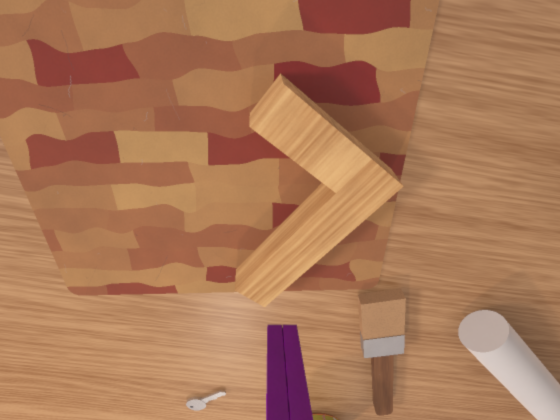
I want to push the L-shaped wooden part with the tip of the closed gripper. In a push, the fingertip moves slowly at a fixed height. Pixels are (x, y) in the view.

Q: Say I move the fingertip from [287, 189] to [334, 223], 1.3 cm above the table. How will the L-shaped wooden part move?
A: It slides along with almost no turn.
